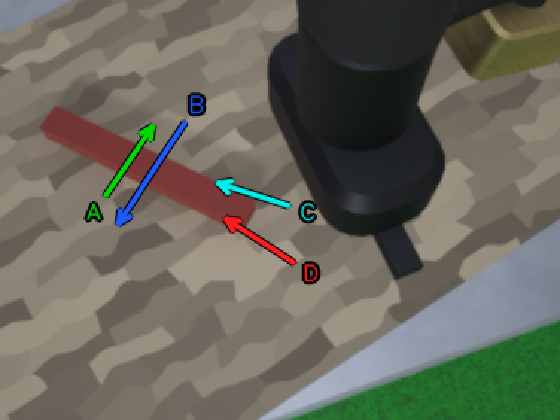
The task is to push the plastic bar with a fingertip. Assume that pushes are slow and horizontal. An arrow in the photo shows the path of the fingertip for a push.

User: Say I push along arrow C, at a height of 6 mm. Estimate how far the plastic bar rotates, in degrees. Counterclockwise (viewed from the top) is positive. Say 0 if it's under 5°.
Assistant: 0
